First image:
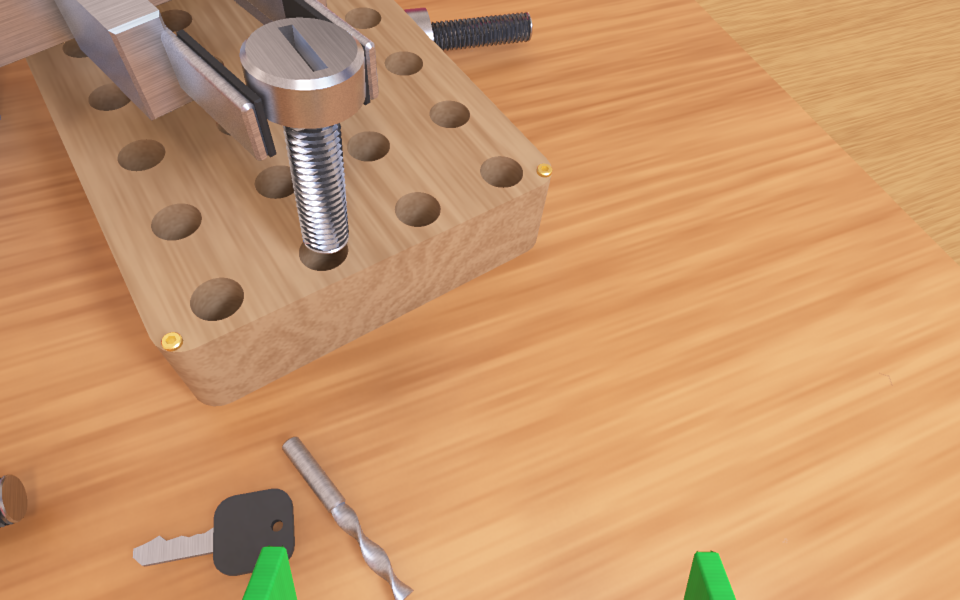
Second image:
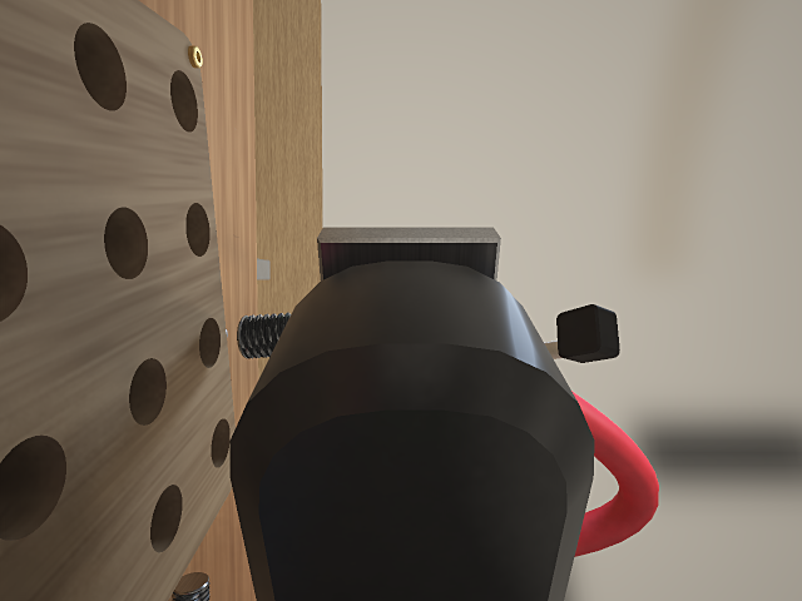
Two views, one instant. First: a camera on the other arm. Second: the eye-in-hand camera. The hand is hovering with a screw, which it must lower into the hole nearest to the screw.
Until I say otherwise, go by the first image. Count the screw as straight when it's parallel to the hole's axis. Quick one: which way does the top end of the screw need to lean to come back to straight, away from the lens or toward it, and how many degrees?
Toward the lens, 2°
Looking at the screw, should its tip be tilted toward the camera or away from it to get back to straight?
away
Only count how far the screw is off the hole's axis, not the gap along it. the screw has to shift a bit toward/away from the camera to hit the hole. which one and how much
away, 3.1 mm
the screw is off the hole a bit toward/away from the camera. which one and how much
toward, 3.1 mm
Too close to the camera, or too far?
Too close.
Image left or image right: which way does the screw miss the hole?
Image right
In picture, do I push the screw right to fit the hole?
No
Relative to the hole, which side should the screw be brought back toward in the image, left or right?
Left
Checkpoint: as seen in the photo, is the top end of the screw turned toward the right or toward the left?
right
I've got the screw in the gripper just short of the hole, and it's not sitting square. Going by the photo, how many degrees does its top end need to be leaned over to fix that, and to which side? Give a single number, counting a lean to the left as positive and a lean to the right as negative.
4°
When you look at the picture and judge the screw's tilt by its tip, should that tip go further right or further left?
The tip should go further right.
